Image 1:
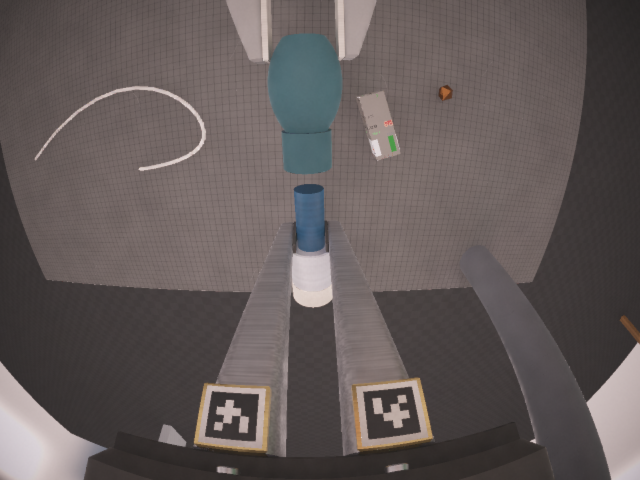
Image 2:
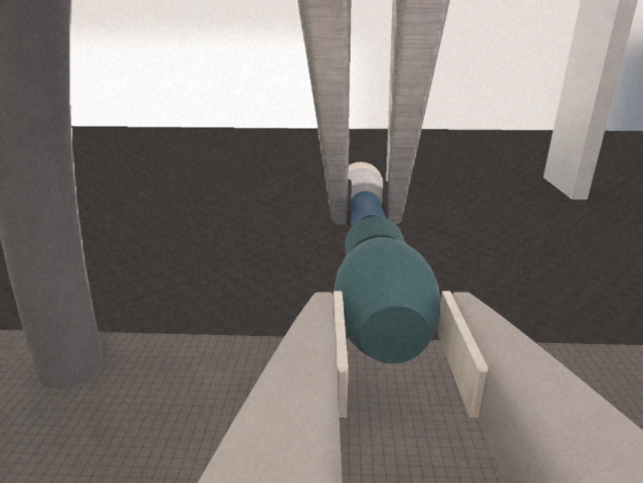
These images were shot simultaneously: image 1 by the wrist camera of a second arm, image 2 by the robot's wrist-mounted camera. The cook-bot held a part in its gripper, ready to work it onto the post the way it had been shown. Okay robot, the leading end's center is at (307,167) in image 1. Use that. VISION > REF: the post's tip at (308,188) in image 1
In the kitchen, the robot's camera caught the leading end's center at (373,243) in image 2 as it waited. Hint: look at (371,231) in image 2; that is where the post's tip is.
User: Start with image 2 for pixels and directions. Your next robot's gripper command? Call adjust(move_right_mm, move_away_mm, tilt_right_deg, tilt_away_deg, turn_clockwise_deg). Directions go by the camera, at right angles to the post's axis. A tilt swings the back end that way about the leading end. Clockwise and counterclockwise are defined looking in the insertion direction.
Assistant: adjust(0.0, -0.2, 0, 0, 0)
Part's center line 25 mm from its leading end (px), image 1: (305,106)
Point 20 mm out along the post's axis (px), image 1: (306,141)
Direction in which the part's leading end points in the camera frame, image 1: [0.02, 0.86, 0.51]
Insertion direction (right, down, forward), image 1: [0.02, 0.86, 0.52]
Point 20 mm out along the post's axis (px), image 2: (377,256)
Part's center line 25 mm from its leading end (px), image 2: (382,279)
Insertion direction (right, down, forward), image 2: [0.00, -0.41, 0.91]
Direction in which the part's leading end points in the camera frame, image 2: [0.01, -0.41, 0.91]
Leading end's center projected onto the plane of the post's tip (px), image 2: (371,232)
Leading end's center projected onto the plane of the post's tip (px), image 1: (308,188)
